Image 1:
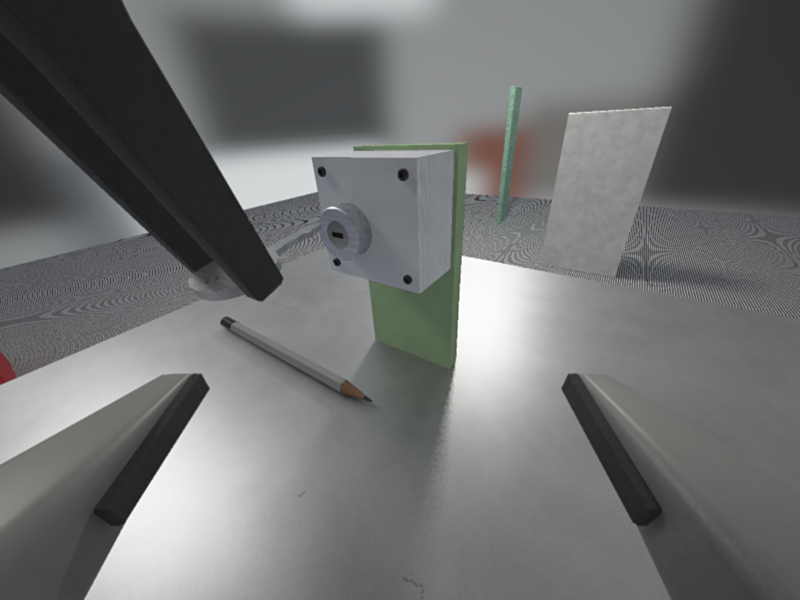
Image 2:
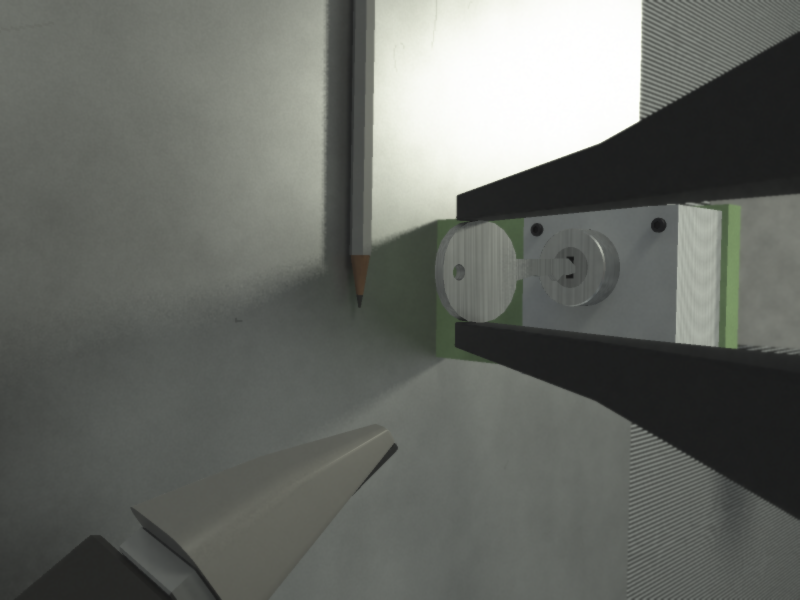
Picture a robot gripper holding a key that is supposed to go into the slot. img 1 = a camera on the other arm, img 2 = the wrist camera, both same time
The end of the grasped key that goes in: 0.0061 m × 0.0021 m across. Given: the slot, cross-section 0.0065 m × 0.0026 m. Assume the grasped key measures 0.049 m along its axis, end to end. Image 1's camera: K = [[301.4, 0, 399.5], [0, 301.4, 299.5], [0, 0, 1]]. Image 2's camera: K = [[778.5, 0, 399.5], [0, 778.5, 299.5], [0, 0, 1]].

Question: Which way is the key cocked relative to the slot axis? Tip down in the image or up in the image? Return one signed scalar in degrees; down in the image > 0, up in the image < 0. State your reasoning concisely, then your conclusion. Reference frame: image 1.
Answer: Tip at [320, 225]
30 mm back along its center line: [255, 261]
If it were straight, that would be at [249, 250]
The difference has a component of 12.3 px down in the image
At about 3.28 px/mm, that's 12.3 / 3.28 = 3.8 mm
Its tail end leans asin(3.8 / 30) = 7° that way, so its tip points up in the image
Final answer: -7
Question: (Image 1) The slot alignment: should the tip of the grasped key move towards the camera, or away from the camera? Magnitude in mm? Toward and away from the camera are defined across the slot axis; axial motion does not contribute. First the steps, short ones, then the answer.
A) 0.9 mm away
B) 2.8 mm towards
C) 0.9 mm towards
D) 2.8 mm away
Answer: Image 1: tip at [320, 225], slot at [337, 235]
Image 2: tip at [572, 269], slot at [569, 267]
Let g be the gap along the axis, d the offset away from image 1's camera, and s the offset downward in image 1
s ≈ -5.8 mm
In image 1 it looks 4.7 mm out along the axis: 0.76 g + 0.65 d + 0.02 s = 4.7
In image 2 it looks 0.5 mm across the axis (down is positive): -0.93 d + 0.37 s = 0.5
Solving: g = 8.8 mm, d = -2.8 mm
Final answer: D
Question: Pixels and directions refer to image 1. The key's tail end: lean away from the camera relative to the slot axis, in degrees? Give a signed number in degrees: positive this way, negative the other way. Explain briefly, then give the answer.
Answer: Tip at [320, 225]
30 mm back along its center line: [255, 261]
If it were straight, that would be at [249, 250]
The difference has a component of 0.9 px away from the camera
At about 1.46 px/mm, that's 0.9 / 1.46 = 0.6 mm
Its tail end leans asin(0.6 / 30) = 1° that way, so its tip points towards the camera
Final answer: 1
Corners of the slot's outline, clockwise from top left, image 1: [331, 231], [342, 233], [343, 239], [332, 237]
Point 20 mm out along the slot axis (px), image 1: [299, 250]
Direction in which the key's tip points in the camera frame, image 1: [0.53, -0.55, 0.65]
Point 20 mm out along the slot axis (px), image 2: [530, 266]
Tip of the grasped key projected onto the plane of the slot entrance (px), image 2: [589, 269]
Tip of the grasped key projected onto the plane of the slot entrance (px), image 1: [336, 220]
